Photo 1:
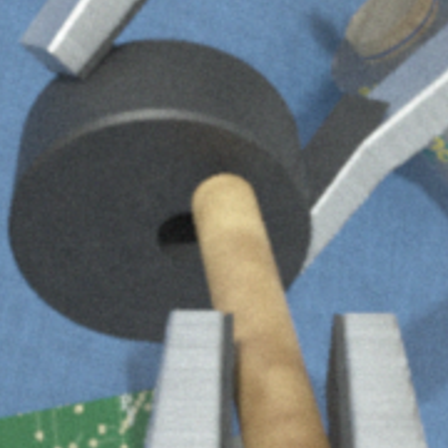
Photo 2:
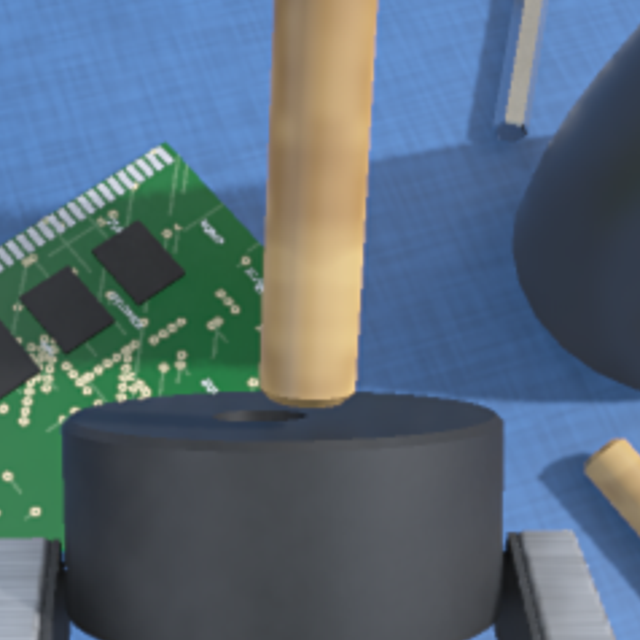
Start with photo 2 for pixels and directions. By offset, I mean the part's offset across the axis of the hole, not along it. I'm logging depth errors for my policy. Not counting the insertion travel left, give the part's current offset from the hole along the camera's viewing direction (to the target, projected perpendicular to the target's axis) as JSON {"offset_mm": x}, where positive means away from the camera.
{"offset_mm": -8}
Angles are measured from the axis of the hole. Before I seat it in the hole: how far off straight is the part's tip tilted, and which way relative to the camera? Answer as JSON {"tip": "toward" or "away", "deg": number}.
{"tip": "away", "deg": 8}
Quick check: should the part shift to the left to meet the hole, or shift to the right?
It should shift to the left.
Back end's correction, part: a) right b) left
b
